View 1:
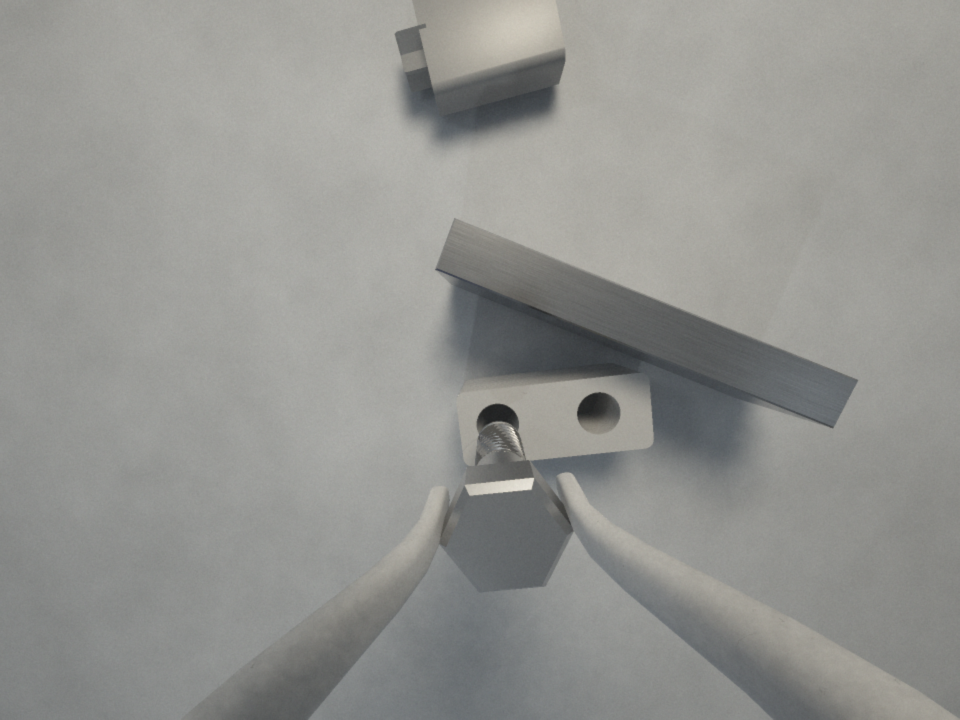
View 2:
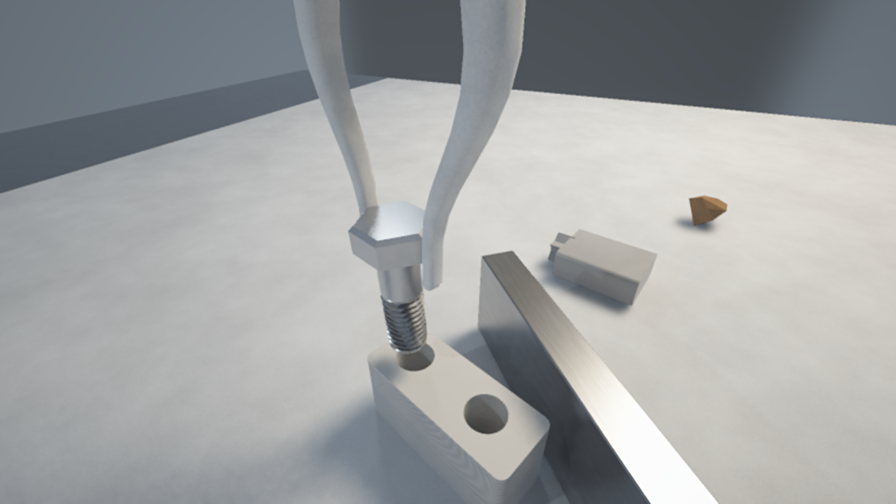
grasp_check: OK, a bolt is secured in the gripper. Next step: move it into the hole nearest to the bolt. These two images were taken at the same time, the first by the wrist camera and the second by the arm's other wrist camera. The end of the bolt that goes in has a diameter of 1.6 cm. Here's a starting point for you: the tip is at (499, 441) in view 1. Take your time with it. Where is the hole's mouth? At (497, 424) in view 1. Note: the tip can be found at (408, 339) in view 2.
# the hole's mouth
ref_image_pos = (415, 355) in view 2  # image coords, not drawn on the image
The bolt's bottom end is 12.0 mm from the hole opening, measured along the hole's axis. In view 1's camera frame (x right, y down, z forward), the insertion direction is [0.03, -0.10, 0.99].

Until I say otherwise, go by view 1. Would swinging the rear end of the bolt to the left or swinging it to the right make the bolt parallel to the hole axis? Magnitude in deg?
0°

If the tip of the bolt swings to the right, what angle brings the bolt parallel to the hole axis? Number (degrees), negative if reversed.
0

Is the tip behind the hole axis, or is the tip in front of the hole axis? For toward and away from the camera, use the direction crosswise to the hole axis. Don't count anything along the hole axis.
Behind

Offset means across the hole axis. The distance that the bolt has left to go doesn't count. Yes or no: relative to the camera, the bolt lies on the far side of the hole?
Yes

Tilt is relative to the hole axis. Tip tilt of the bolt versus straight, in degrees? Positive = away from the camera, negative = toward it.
-3°

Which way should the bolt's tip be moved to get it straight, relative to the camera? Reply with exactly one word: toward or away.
away

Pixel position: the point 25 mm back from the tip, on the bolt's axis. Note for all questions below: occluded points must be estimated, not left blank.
(501, 473)

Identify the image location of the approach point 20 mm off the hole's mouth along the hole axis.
(498, 441)

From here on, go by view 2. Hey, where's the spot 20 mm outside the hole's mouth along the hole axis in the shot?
(412, 321)

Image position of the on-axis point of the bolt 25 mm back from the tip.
(402, 292)

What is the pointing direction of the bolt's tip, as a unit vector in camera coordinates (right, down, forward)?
[0.03, 0.81, 0.58]

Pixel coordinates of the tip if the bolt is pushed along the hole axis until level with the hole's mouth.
(409, 359)

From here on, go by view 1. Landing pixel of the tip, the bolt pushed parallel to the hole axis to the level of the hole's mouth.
(498, 431)
